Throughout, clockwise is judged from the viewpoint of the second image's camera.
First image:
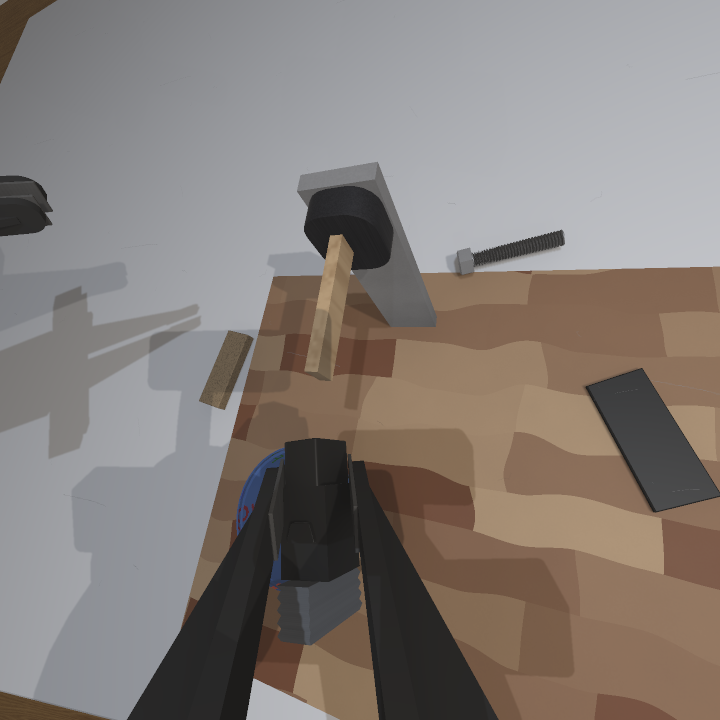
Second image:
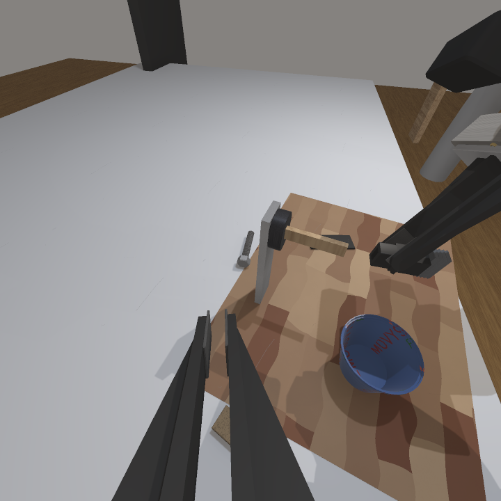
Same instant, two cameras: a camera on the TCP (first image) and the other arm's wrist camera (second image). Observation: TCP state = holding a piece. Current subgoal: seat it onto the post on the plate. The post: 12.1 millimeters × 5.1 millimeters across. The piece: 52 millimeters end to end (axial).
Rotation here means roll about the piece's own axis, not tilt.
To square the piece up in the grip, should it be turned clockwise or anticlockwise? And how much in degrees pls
Anticlockwise, 30.5 degrees

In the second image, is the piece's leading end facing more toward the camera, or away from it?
Toward
